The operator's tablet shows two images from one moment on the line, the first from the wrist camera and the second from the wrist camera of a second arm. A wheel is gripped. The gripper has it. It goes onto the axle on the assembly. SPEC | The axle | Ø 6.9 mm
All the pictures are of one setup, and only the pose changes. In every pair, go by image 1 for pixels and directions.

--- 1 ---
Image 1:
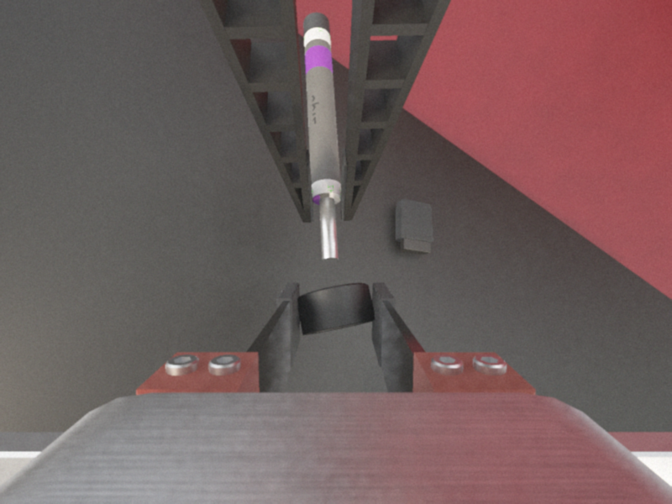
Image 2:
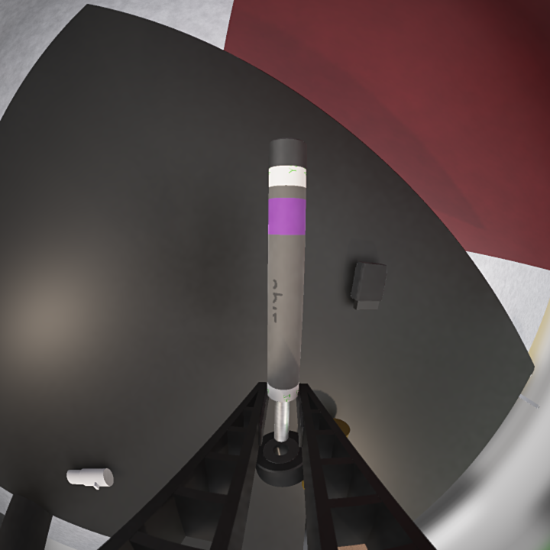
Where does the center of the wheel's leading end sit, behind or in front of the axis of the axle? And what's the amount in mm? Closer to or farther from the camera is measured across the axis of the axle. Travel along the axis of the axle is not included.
behind, 3 mm

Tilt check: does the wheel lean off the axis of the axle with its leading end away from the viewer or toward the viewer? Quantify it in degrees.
toward, 2°

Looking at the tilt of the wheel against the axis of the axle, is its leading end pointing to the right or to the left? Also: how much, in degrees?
left, 8°

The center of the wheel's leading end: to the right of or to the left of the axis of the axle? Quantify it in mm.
0 mm

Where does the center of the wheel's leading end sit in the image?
(332, 291)

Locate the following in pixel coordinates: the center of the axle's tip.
(330, 259)

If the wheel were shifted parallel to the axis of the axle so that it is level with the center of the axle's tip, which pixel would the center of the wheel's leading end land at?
(330, 261)

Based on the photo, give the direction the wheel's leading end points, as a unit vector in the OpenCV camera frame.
[-0.20, -0.95, 0.24]

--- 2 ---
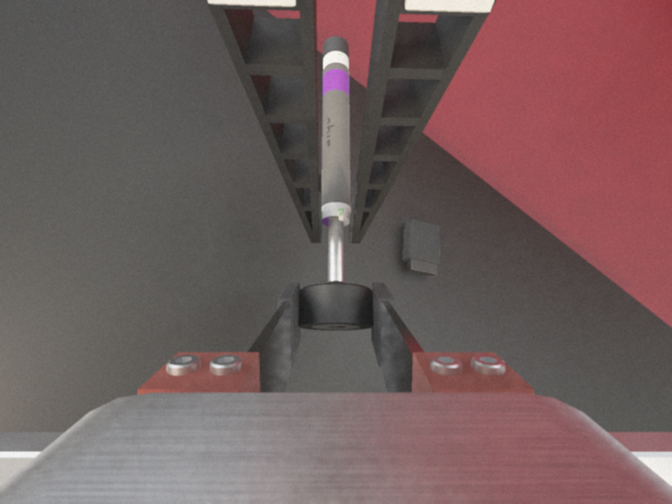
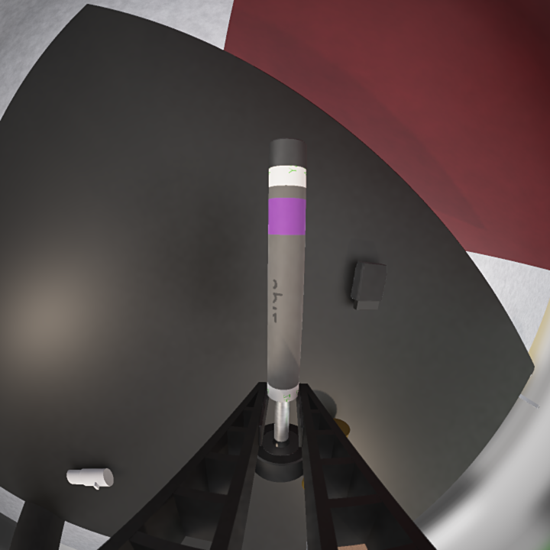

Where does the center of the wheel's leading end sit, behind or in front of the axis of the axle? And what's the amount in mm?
0 mm

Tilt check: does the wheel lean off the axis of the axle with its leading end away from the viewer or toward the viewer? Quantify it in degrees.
0°

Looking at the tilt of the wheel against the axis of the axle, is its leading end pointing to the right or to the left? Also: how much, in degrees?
0°

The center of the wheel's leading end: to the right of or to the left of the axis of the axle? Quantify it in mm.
0 mm

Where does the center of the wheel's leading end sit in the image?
(336, 290)

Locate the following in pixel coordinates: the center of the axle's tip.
(336, 282)

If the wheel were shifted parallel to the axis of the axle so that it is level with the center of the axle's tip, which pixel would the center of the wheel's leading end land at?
(336, 282)

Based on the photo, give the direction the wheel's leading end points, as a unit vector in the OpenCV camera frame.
[0.00, -0.95, 0.30]
